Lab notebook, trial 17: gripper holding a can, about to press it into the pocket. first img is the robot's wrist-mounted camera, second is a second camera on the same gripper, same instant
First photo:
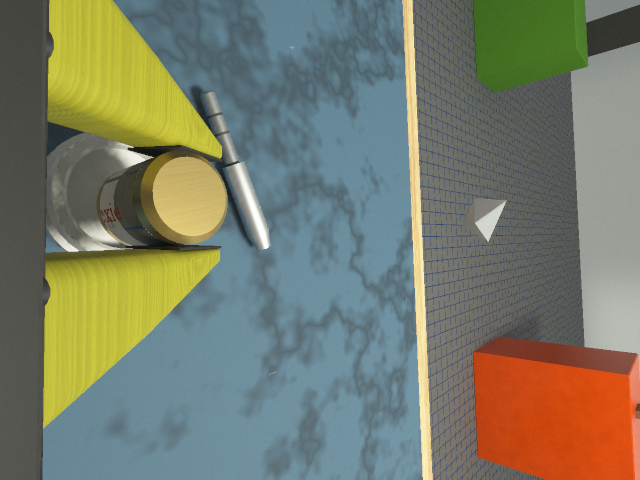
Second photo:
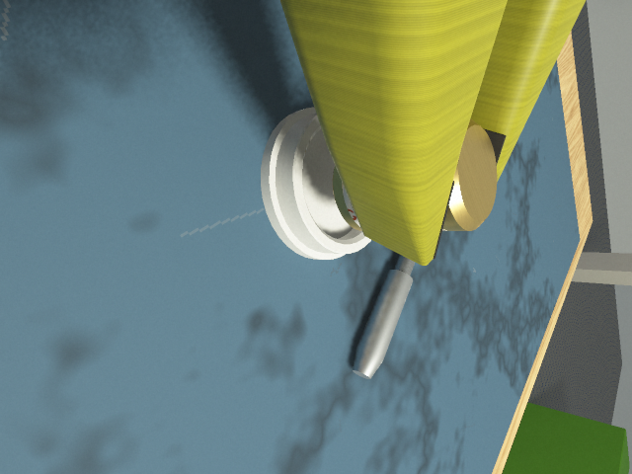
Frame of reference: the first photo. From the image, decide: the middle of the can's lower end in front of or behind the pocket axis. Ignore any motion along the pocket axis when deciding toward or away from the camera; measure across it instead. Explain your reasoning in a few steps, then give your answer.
The first photo: leading end at [136, 208], pocket at [127, 196]
The second photo: leading end at [357, 186], pocket at [347, 182]
Let g be the gap along the axis, d the offset away from the first photo's camera, and s the offset downward in the first photo
s ≈ 4.2 mm
In the first photo it looks 1.3 mm out along the axis: 0.39 g + 0.92 d - 0.03 s = 1.3
In the second photo it looks 2.6 mm out along the axis: 0.77 g + 0.39 d - 0.51 s = 2.6
Solving: g = 6.8 mm, d = -1.4 mm
=> in front
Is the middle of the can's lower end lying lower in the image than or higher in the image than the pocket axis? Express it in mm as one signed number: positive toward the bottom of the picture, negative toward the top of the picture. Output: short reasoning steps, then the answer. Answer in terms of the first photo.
Leading end at [136, 208], pocket at [127, 196]
Gap along the axis ≈ 6.9 mm
Pushed straight in, it lands at [127, 210]
Its miss has a component of 13.3 px toward the bottom of the picture
Scale that way ≈ 3.17 px/mm
Offset = 13.3 / 3.17 = 4.2 mm
=> 4.2
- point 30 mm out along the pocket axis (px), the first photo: [172, 184]
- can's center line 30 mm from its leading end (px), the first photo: [186, 197]
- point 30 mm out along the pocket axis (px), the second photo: [444, 170]
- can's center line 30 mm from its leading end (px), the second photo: [465, 175]
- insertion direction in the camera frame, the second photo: [-0.72, 0.00, 0.70]
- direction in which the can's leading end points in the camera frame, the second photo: [-0.72, 0.00, 0.69]
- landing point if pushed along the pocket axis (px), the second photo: [338, 188]
